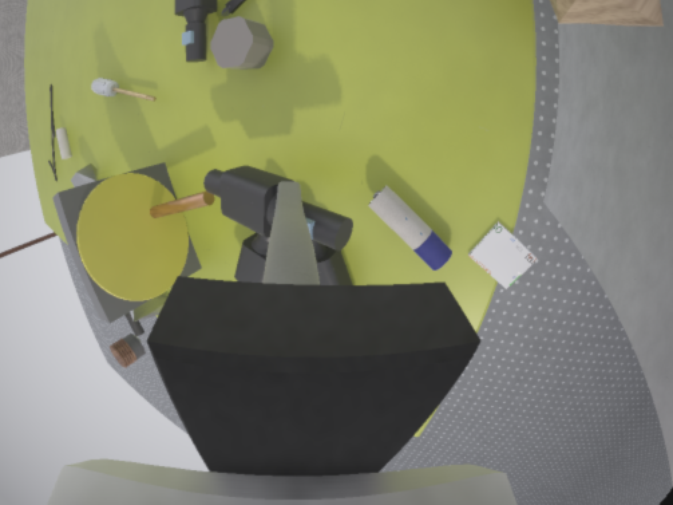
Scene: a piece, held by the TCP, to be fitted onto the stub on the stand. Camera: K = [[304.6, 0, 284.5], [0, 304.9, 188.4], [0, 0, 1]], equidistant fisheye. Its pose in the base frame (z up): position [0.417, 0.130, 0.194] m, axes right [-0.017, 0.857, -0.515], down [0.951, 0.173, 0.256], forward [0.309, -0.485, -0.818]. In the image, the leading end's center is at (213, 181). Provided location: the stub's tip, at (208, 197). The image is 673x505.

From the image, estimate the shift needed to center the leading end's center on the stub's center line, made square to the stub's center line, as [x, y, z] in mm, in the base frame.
[8.6, 3.4, -5.2]
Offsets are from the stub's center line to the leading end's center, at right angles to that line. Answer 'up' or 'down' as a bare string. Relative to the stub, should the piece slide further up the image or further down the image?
down
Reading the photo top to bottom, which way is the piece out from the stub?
Toward the top
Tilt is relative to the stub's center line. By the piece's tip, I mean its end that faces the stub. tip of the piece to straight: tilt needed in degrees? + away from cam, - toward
-9°
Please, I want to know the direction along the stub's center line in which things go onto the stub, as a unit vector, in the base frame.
[0.37, -0.93, 0.00]
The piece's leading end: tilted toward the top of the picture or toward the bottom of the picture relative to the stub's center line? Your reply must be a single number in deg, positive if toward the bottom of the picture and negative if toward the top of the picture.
-25
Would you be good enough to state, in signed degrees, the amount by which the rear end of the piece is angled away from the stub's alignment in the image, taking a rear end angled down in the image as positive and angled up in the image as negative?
+25°
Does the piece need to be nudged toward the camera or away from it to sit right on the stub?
Away from it
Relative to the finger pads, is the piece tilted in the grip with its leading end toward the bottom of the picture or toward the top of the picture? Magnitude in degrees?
0°
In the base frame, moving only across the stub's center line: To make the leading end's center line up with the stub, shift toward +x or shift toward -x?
+x
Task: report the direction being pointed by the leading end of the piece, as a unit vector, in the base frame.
[-0.05, -0.98, -0.17]
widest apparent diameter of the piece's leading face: 25 px
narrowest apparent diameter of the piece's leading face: 19 px
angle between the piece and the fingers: 50°
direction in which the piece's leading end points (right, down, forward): [-0.75, -0.27, 0.60]
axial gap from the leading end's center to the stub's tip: 15 mm
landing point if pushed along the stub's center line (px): (198, 185)
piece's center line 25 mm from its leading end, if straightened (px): (244, 171)
